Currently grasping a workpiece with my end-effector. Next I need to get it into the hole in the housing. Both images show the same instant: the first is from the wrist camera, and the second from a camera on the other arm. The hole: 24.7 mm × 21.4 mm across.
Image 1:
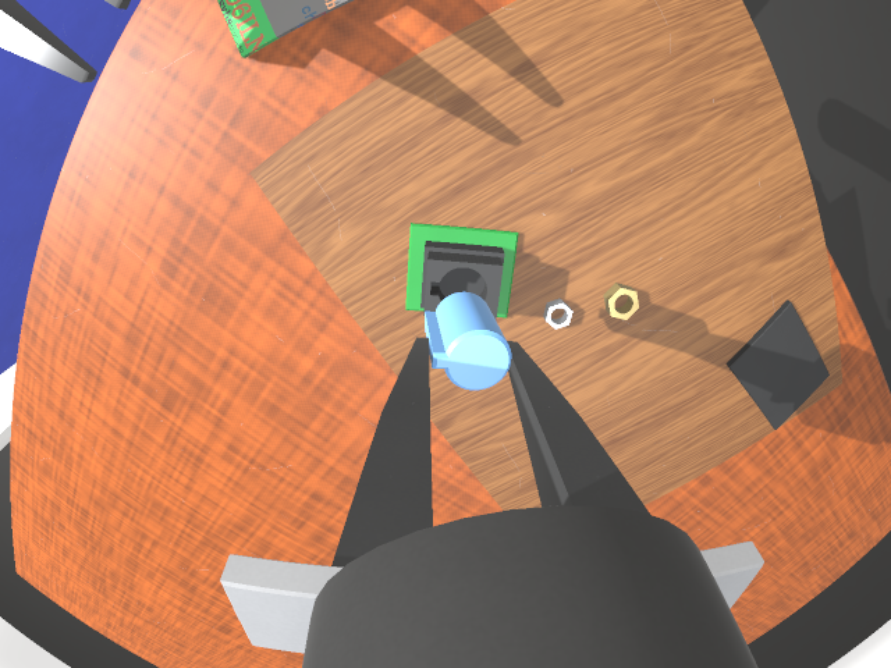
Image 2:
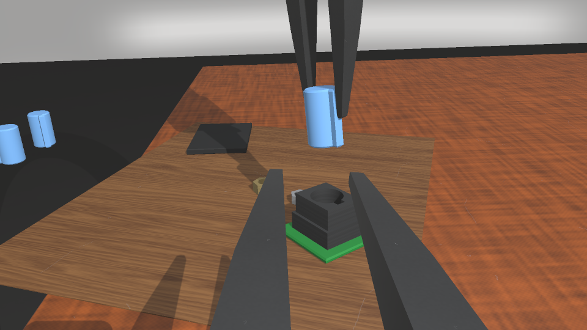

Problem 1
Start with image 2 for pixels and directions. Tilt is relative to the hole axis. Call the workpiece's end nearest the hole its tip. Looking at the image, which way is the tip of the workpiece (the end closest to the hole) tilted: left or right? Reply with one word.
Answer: right
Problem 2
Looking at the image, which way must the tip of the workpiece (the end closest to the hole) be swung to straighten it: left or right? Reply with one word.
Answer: left
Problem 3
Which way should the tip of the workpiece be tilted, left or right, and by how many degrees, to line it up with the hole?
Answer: Left, 4 degrees
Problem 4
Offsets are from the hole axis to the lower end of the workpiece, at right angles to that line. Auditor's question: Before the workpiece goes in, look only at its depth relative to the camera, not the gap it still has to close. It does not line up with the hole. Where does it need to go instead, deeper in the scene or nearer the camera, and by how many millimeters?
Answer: Deeper in the scene, 2.8 mm
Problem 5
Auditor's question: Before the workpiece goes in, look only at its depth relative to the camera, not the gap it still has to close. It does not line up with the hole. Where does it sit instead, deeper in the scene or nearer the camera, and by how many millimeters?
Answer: Nearer the camera, 2.8 mm
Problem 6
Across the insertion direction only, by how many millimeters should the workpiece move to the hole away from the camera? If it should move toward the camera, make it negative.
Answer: +2.8 mm
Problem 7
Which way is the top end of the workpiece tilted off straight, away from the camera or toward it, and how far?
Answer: Away from the camera, 5 degrees
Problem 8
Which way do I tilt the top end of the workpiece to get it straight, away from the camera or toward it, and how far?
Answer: Toward the camera, 5 degrees
